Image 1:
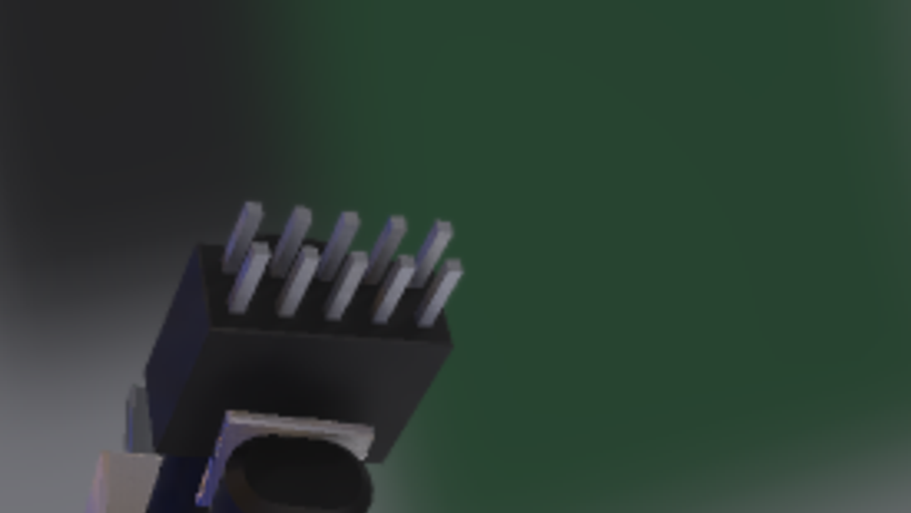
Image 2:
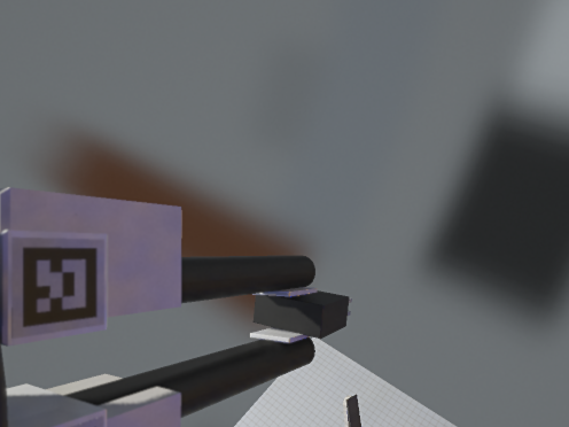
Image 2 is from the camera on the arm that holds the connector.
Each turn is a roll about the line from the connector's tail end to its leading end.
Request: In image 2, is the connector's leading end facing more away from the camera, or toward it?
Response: Away

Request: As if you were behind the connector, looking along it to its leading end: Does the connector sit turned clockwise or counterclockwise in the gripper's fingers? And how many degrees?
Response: 7 degrees clockwise

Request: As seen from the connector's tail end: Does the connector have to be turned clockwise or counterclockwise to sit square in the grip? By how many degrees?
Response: 7 degrees counterclockwise

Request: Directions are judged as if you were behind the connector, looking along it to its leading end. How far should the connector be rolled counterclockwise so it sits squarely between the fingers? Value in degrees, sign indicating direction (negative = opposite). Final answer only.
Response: 7

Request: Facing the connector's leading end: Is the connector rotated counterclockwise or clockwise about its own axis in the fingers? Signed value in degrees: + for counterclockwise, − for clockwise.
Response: 7
